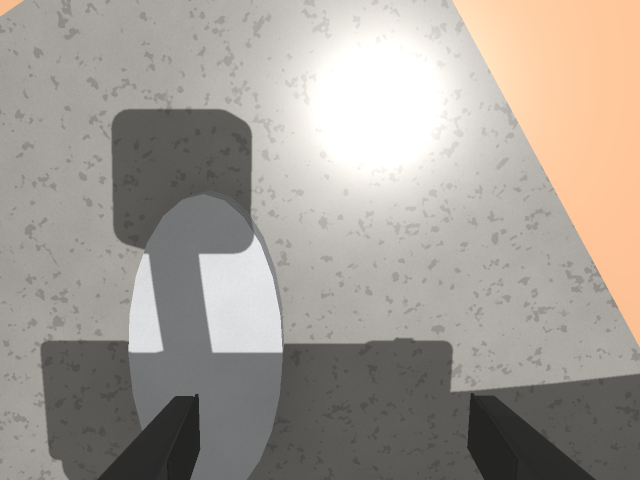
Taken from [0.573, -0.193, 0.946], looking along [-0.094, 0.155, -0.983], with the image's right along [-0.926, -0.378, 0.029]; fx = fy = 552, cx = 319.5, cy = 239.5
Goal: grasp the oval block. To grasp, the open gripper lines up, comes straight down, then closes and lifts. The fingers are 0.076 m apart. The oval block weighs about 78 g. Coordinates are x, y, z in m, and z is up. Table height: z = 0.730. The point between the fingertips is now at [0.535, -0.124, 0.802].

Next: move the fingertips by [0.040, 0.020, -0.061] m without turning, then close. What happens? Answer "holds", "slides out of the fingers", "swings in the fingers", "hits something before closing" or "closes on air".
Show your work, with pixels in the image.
Open fingertips: [112, 352] and [308, 352]
Their height above the table: 0.011 m
Way in: clear.
The fingers overlap it by 0.004 m from their tips.
Width at the pads: 0.058 m
Once gripped, the pads press on it head-on.
Weight: about 78 g
Center of mass: [209, 348], 0.001 m horizontally from the middle of where it's gripped
The pads can hold that.
Answer: holds
